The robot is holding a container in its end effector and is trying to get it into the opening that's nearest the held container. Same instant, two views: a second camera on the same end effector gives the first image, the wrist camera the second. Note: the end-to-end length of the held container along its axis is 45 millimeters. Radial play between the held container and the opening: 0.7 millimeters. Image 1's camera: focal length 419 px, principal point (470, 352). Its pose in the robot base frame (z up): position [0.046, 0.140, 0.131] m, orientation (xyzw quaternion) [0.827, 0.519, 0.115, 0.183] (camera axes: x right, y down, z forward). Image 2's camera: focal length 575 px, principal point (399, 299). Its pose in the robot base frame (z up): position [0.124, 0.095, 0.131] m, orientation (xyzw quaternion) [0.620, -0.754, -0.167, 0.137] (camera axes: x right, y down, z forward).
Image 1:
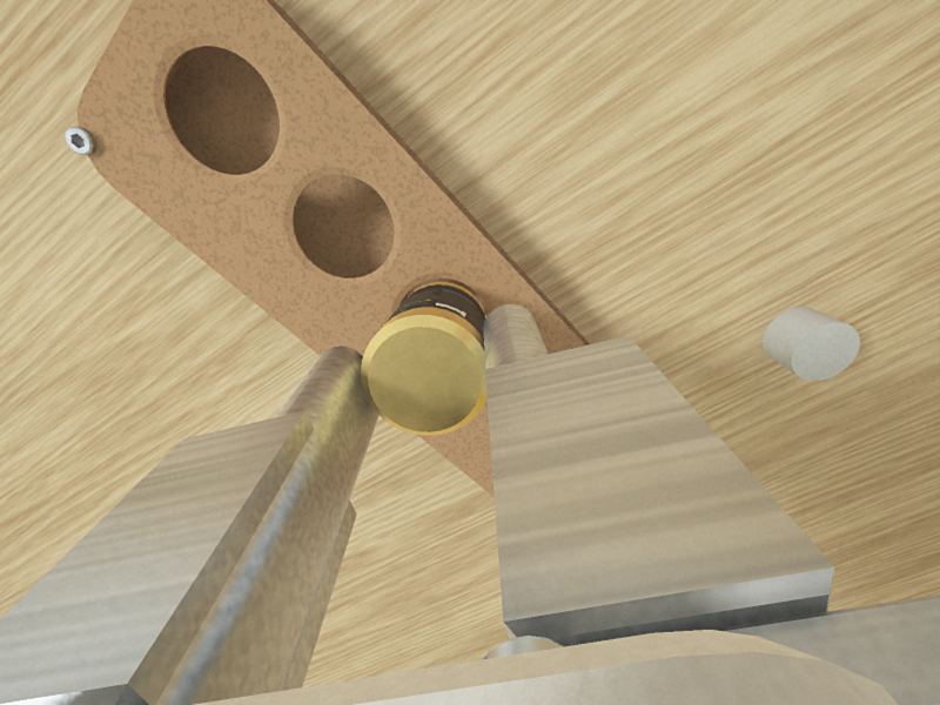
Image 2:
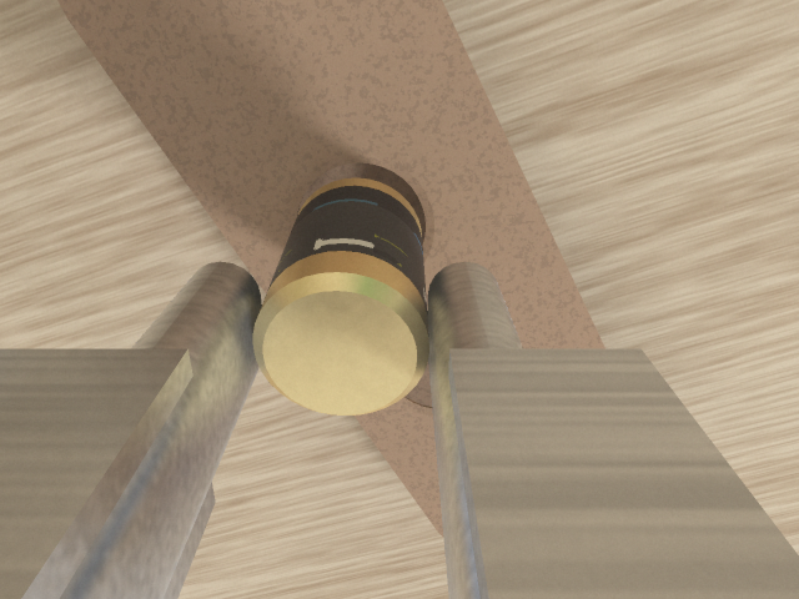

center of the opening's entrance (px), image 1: (442, 323)
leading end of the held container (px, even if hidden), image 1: (442, 325)
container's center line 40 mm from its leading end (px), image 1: (427, 373)
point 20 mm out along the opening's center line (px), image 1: (438, 349)
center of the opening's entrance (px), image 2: (361, 228)
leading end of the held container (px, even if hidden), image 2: (358, 235)
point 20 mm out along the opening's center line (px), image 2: (354, 260)
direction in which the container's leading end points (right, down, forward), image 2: [0.00, -0.52, 0.86]
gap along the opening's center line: 3 mm
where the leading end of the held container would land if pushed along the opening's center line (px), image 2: (359, 231)
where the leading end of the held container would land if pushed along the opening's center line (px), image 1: (443, 322)

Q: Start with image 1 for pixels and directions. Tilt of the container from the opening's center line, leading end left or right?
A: right

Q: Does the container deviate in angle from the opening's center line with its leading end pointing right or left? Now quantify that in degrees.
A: right, 2°

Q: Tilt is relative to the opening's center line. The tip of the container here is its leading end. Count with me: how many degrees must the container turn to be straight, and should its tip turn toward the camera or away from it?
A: 6 degrees, toward the camera.

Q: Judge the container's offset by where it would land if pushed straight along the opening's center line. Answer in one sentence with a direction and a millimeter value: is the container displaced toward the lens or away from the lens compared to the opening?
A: It is displaced 1 mm toward the lens.

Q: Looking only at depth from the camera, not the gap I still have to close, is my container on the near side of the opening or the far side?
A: It's on the near side.
